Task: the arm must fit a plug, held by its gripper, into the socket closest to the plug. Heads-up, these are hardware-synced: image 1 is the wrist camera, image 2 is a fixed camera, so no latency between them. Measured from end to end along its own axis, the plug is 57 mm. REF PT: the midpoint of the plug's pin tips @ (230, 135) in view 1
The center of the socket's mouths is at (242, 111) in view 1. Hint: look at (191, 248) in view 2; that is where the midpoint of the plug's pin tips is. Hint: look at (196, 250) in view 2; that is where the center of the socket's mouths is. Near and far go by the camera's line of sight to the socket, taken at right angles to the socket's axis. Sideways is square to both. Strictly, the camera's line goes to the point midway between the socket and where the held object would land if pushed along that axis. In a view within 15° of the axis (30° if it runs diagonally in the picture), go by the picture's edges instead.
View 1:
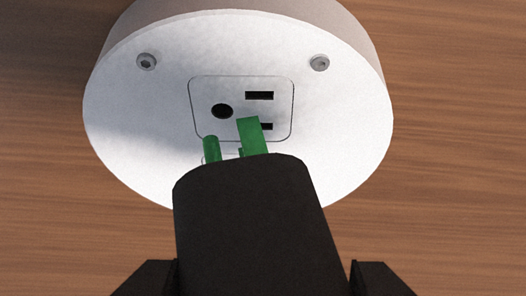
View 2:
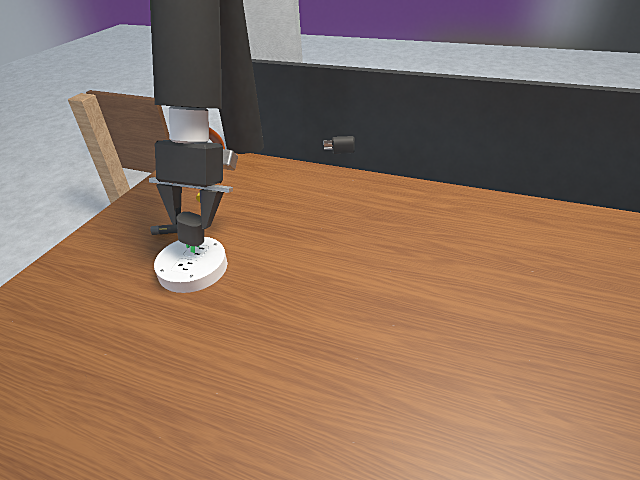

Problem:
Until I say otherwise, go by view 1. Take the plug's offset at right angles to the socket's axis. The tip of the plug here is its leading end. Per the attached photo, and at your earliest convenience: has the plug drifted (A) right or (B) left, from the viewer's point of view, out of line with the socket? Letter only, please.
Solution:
B

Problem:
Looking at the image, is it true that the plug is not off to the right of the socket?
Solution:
Yes

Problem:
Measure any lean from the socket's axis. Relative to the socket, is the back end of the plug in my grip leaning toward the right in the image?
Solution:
Yes

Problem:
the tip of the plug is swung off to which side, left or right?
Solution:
left

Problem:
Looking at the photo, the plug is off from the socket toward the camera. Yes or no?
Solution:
No

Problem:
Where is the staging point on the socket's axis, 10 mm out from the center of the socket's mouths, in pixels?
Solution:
(240, 136)

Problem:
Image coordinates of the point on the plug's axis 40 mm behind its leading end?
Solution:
(258, 262)

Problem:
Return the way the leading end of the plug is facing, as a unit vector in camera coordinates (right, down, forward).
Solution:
[-0.21, -0.75, 0.63]

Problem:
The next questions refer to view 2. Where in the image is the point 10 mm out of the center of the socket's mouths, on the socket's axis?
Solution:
(194, 245)

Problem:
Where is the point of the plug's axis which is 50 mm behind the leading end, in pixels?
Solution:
(190, 221)

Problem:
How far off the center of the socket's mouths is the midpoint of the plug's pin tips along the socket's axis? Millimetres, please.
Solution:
6.3 mm

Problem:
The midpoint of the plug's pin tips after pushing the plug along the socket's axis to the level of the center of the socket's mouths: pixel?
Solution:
(192, 251)

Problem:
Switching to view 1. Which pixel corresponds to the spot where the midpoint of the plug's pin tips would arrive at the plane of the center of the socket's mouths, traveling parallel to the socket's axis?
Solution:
(231, 120)
